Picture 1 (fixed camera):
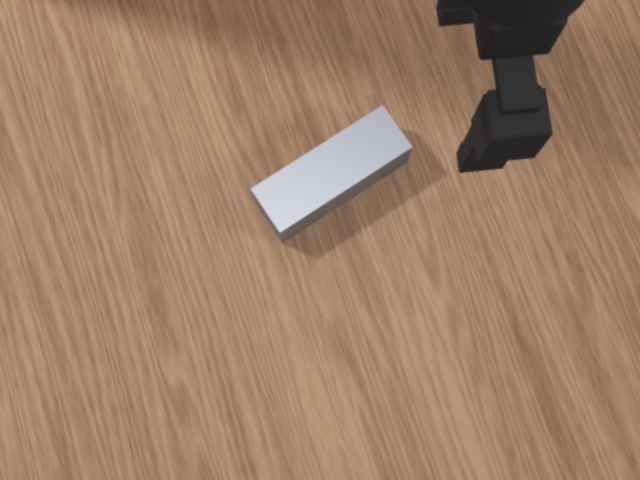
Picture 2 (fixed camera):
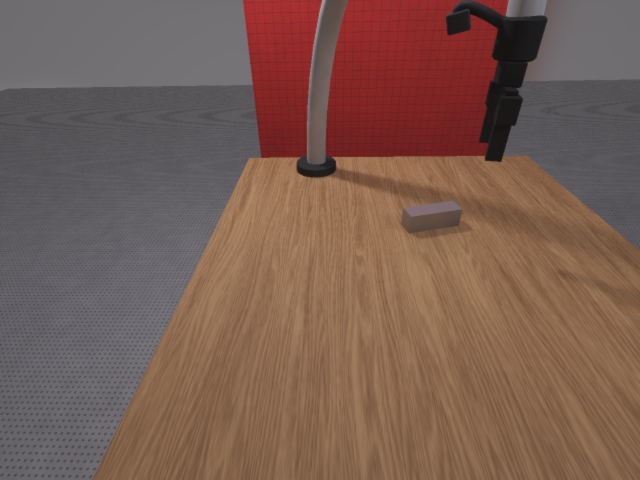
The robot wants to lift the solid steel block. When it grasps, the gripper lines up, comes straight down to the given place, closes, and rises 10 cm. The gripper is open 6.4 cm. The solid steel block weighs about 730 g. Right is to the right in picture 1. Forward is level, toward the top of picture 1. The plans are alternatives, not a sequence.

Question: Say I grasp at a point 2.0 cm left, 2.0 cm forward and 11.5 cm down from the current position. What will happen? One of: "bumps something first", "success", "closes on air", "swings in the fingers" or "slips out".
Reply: slips out

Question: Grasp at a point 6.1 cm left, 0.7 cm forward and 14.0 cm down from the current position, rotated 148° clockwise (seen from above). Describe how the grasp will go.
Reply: A finger hits the table on the way in.

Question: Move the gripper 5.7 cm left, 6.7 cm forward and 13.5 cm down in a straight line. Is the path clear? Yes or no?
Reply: No
